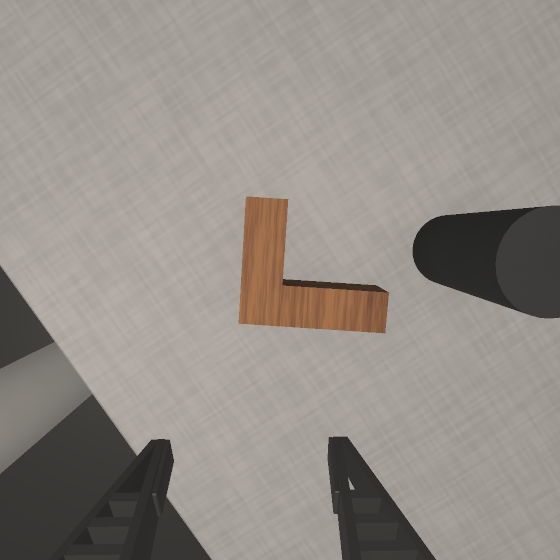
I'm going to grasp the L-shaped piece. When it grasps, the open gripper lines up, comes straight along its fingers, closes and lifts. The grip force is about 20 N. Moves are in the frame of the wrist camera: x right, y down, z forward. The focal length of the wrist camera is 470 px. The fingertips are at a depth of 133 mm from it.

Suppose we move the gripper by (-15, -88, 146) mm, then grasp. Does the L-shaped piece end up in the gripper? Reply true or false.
false

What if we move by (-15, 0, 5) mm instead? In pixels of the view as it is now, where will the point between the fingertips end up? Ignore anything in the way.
(198, 442)
